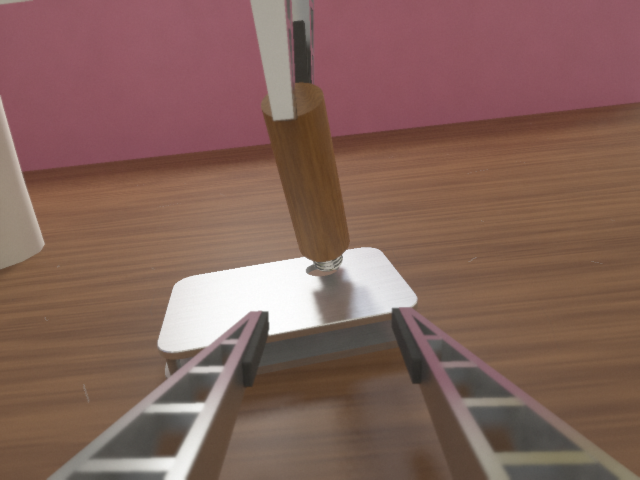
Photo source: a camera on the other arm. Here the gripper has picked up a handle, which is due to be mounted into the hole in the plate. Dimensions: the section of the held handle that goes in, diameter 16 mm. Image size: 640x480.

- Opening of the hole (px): (321, 268)
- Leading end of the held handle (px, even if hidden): (328, 260)
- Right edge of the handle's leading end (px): (342, 257)
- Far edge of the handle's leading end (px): (326, 249)
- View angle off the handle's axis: 40 degrees
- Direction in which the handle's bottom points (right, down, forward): [0.16, 0.67, 0.73]
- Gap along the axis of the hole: 3.4 mm
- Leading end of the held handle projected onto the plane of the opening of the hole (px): (328, 266)
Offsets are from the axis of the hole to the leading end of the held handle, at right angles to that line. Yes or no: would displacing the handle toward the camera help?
Yes
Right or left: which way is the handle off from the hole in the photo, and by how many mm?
Right, 3.6 mm
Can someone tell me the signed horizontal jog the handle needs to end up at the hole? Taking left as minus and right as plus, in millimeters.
-3.6 mm
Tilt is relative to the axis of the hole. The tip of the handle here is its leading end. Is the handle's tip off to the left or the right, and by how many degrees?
The right, 4°
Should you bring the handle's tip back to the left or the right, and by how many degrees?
The left, 4°
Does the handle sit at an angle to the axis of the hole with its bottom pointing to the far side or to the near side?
Far side
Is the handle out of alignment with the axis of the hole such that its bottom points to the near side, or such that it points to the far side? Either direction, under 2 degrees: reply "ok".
Far side
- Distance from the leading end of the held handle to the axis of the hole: 4.3 mm
